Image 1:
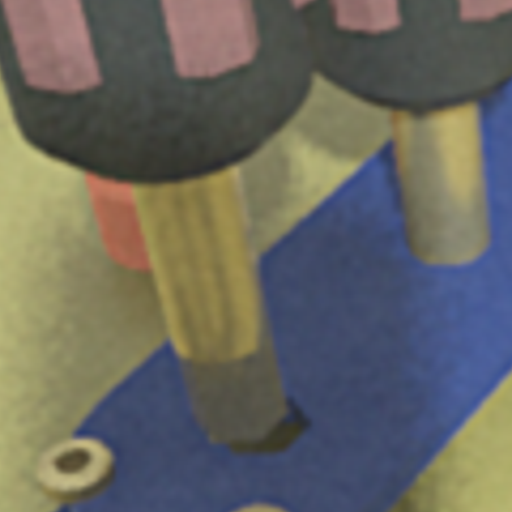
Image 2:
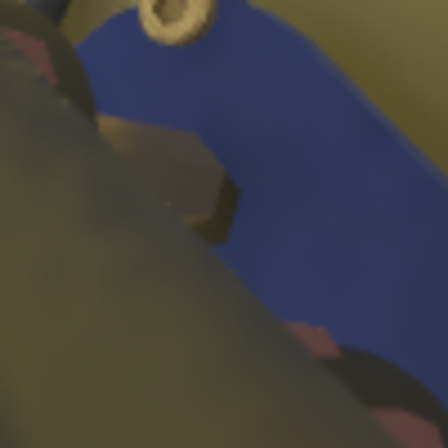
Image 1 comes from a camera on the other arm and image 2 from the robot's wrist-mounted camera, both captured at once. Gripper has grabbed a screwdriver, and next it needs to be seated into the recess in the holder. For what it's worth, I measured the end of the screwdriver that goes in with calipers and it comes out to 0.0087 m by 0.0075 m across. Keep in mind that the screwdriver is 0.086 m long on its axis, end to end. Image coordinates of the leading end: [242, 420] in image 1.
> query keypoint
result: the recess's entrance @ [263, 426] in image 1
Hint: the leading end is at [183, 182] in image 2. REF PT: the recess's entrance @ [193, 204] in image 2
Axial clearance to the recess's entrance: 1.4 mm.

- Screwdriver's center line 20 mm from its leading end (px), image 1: [198, 234]
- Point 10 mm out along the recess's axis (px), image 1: [243, 338]
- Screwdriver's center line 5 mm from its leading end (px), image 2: [153, 177]
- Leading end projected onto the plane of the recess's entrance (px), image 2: [191, 183]
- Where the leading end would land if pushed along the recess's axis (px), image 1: [244, 431]
